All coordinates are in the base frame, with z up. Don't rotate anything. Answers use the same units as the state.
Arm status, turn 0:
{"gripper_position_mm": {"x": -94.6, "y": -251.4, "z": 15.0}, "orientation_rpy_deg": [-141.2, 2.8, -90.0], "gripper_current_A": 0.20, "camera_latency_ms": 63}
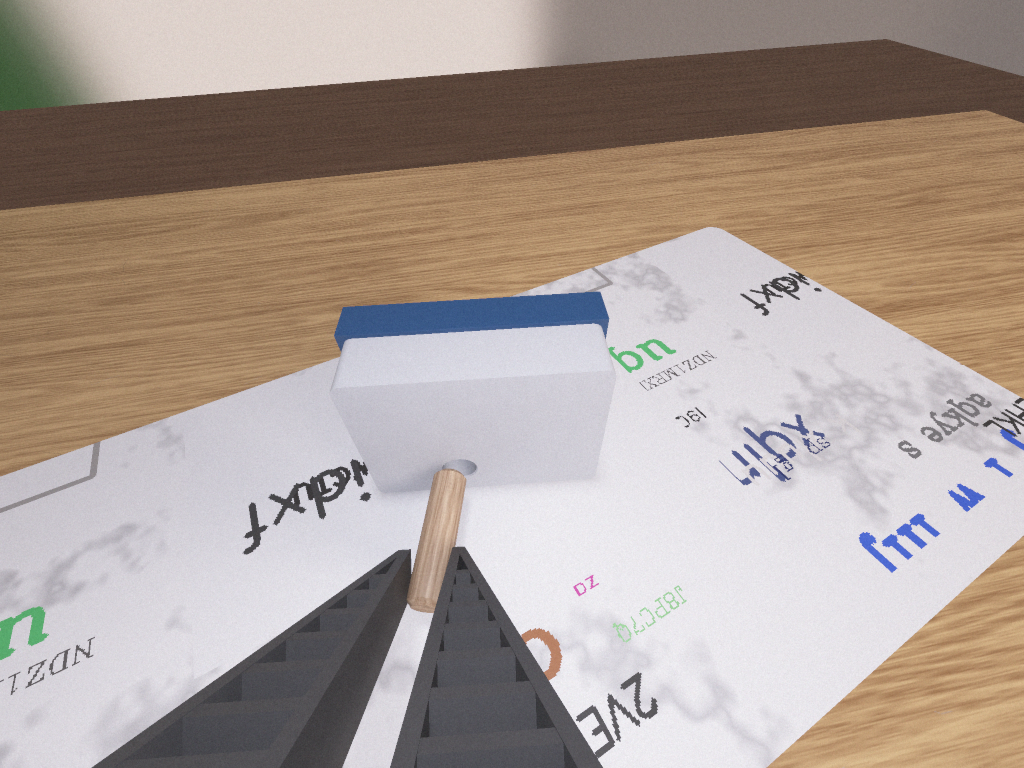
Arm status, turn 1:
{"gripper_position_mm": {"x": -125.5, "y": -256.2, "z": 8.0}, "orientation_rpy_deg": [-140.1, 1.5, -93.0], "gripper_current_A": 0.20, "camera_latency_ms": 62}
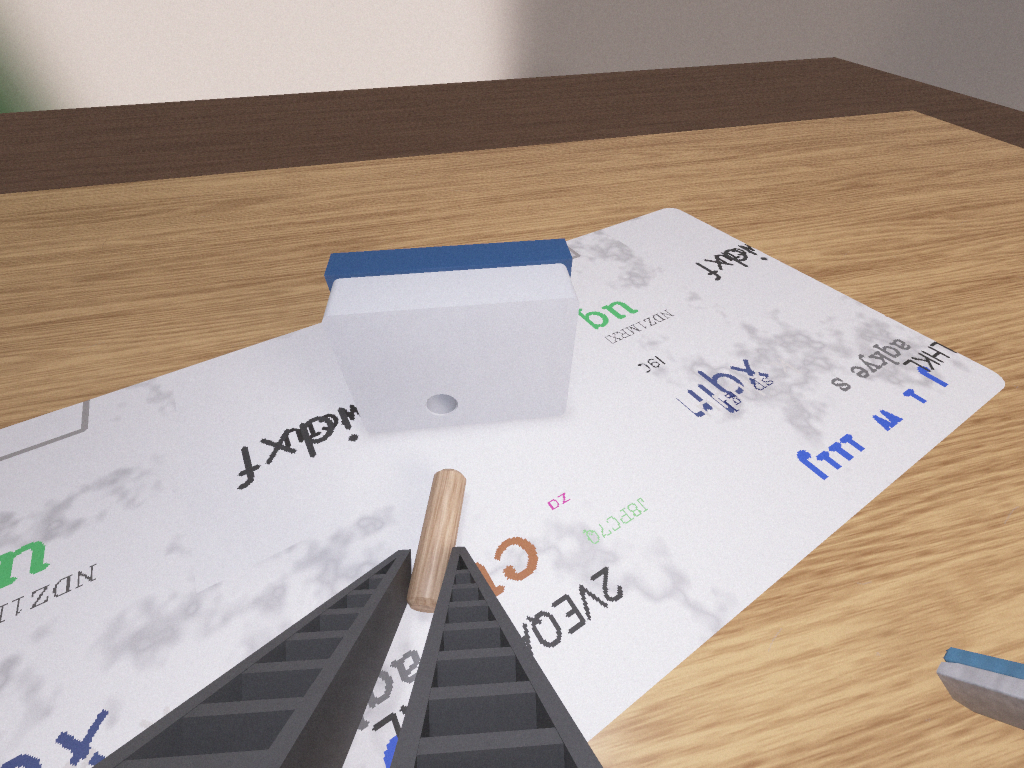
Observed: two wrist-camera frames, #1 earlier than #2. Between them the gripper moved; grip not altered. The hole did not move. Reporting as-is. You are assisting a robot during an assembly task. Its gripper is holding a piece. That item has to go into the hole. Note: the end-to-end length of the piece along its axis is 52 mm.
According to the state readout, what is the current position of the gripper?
{"x": -125.5, "y": -256.2, "z": 8.0}
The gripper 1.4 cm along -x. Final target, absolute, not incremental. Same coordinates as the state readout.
{"x": -139.5, "y": -256.2, "z": 8.0}
